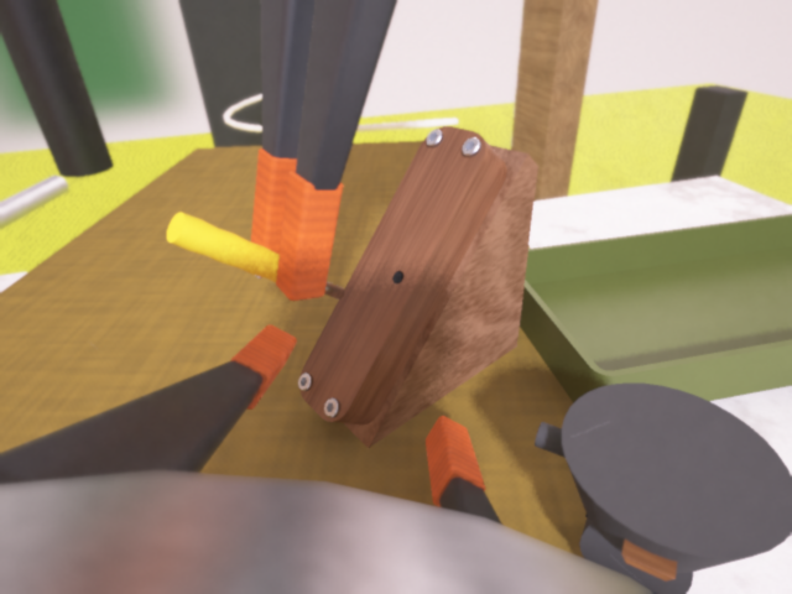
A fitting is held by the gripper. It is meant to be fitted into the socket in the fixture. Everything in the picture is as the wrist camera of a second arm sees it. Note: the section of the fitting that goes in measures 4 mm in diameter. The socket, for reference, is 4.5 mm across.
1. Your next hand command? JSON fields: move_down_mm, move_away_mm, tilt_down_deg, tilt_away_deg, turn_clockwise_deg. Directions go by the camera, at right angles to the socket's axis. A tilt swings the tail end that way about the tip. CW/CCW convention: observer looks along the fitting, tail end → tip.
{"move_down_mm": -12.0, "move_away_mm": -7.0, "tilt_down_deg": 0, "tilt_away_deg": 0, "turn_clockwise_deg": 0}

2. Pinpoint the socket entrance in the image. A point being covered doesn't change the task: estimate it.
(398, 277)

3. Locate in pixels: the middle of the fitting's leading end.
(340, 293)

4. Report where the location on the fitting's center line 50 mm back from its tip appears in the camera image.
(190, 233)

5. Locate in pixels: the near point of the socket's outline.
(403, 279)

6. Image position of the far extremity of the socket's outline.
(393, 275)

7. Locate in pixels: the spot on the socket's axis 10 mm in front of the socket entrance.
(378, 267)

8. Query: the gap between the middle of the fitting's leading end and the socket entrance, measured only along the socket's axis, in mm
13.4 mm

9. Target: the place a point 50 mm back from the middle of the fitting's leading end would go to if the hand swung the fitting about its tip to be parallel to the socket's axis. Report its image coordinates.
(190, 233)

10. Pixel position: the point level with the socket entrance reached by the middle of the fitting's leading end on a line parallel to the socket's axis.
(368, 304)

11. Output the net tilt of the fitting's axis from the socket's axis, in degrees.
0 degrees
